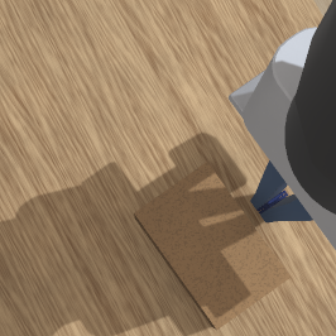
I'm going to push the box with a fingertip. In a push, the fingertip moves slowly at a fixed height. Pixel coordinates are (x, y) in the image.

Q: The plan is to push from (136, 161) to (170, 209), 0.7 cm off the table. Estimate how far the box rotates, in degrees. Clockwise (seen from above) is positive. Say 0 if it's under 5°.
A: 0
